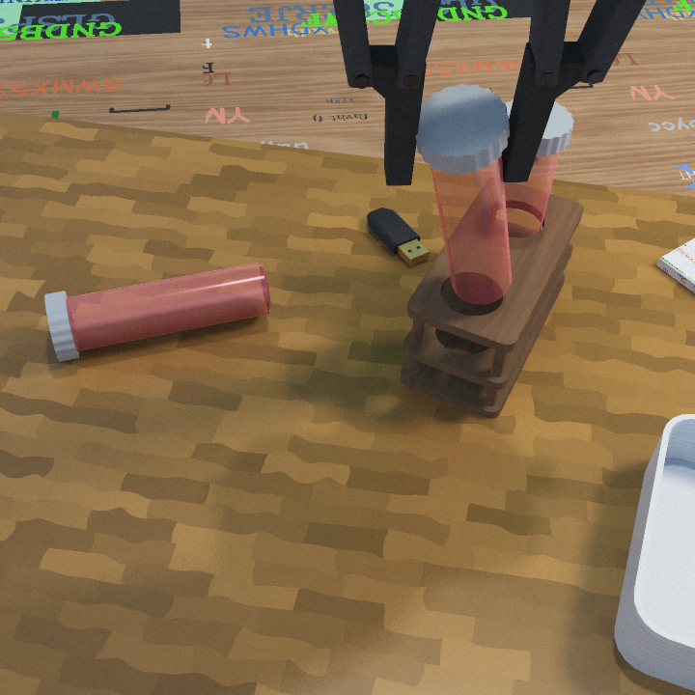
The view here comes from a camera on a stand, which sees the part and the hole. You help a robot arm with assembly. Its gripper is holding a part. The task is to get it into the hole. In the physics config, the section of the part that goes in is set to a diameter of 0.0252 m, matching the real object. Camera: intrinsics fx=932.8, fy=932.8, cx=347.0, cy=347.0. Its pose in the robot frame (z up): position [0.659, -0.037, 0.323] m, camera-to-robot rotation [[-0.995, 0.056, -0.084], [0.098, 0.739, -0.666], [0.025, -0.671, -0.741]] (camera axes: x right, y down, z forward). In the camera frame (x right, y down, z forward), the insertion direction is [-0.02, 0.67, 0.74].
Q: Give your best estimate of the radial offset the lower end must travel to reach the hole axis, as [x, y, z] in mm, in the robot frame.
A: [2.9, -1.0, 0.0]
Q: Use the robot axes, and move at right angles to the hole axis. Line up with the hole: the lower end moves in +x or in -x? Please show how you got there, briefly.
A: Move right ≈ -3.1 mm, along [-0.95, 0.31, 0.00]
Move away from the camera ≈ 0.1 mm, along [-0.31, -0.95, 0.00]
x: -3.1 × -0.95 + 0.1 × -0.31 = 2.9 mm
Answer: +x
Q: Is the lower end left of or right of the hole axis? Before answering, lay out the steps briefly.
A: Lower end at [481, 280], hole at [471, 293]
Gap along the axis ≈ 8.5 mm
Pushed straight in, it lands at [479, 294]
Its miss has a component of 7.3 px right
Scale that way ≈ 2.34 px/mm
Offset = 7.3 / 2.34 = 3.1 mm
Answer: right
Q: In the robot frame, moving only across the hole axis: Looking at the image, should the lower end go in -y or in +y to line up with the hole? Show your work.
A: Move right ≈ -3.1 mm, along [-0.95, 0.31, 0.00]
Move away from the camera ≈ 0.1 mm, along [-0.31, -0.95, 0.00]
y: -3.1 × 0.31 + 0.1 × -0.95 = -1.1 mm
Answer: -y
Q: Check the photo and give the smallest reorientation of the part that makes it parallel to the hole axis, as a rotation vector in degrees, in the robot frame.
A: [12, -14, 0]
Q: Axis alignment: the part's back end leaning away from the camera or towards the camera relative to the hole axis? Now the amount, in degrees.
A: 16° towards
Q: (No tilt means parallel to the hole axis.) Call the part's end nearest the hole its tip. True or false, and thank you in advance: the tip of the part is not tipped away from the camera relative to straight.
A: False
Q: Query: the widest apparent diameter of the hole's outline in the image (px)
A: 63
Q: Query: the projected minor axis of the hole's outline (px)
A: 43
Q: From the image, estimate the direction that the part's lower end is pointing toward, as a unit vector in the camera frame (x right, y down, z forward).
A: [0.20, 0.47, 0.86]
